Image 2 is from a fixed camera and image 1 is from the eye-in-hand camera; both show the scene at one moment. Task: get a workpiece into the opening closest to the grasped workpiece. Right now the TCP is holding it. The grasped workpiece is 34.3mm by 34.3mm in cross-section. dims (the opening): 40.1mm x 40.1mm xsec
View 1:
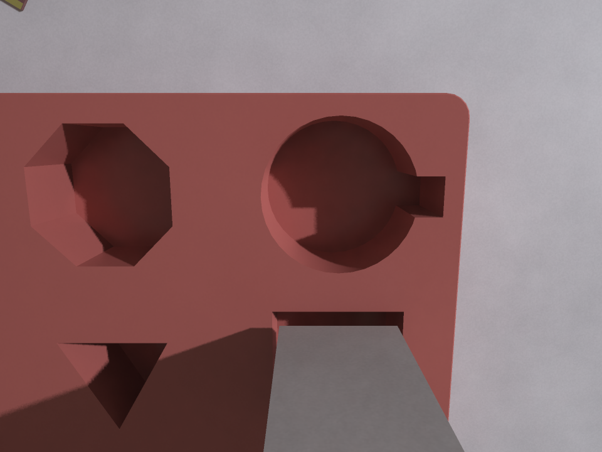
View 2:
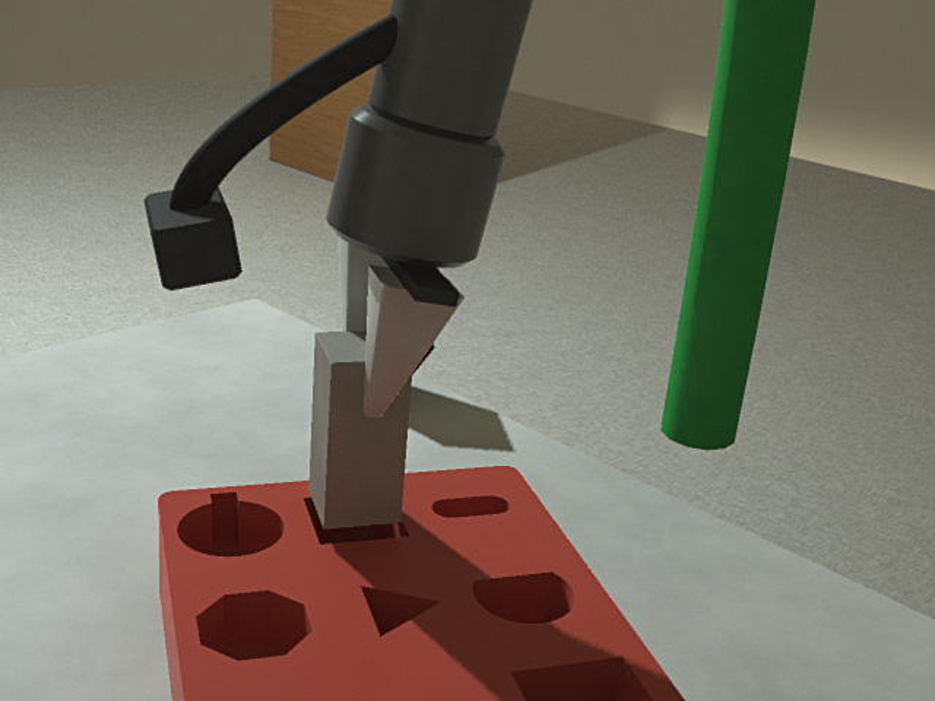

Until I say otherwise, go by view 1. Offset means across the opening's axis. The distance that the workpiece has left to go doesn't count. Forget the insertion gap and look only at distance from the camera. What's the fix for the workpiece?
Move it away from the camera.
